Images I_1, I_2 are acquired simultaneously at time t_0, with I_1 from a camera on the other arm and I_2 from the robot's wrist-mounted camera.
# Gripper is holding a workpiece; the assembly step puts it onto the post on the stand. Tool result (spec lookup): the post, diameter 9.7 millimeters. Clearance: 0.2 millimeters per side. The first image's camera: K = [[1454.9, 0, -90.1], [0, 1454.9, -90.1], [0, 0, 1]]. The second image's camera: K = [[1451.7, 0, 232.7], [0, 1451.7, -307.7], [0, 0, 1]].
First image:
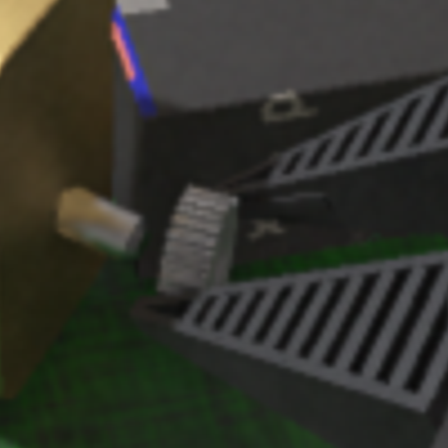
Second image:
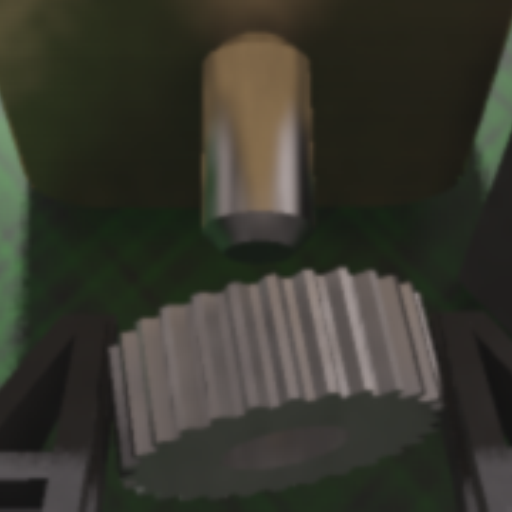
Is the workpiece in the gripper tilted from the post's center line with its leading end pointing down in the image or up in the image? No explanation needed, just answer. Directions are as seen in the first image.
Down
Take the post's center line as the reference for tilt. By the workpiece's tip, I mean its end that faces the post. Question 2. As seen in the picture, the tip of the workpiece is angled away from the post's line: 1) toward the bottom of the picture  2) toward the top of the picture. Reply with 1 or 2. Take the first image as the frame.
1
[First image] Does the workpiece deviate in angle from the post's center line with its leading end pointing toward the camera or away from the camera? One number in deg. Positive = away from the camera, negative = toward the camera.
-4
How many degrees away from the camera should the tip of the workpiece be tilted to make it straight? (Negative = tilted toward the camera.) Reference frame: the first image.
4°
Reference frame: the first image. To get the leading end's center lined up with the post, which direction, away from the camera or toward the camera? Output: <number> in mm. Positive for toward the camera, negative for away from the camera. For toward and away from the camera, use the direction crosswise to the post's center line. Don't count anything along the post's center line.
-1.4
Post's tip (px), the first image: (143, 244)
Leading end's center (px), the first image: (176, 251)
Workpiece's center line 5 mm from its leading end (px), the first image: (202, 258)
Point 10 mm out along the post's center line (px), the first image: (190, 265)
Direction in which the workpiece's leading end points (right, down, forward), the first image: [-0.90, -0.17, 0.39]
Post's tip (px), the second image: (259, 252)
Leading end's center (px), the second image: (264, 333)
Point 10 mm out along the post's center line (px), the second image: (261, 379)
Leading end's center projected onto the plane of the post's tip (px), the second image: (262, 244)
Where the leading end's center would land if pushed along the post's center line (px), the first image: (144, 236)
